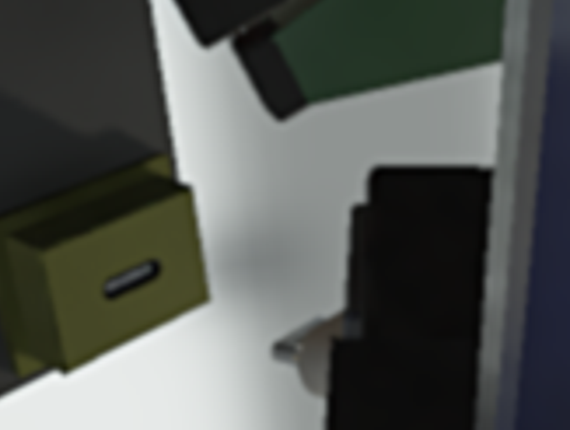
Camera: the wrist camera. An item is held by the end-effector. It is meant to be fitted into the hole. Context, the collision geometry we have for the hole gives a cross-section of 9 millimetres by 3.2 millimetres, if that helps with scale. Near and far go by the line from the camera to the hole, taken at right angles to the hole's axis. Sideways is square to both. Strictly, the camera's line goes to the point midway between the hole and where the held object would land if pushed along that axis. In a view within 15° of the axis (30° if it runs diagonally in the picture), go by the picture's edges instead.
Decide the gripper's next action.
Swing the item's back end 7.6° down in the image and 8.6° away from the camera, pivoting on its tip. Move the item 1.5 mm down in the image and 2.2 mm towards the camera. Then guide it straight in.
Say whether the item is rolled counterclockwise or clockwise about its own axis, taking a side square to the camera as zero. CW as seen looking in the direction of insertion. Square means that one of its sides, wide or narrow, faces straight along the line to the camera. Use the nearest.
Counterclockwise
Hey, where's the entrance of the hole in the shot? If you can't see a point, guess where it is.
[132, 279]
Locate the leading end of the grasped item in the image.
[298, 338]
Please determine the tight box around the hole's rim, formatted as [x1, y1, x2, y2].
[102, 258, 162, 300]
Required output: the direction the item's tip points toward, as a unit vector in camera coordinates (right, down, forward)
[-0.67, -0.02, 0.74]
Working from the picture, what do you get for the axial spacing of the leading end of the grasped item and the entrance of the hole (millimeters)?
27.6
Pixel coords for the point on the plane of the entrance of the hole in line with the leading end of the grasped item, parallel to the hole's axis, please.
[150, 273]
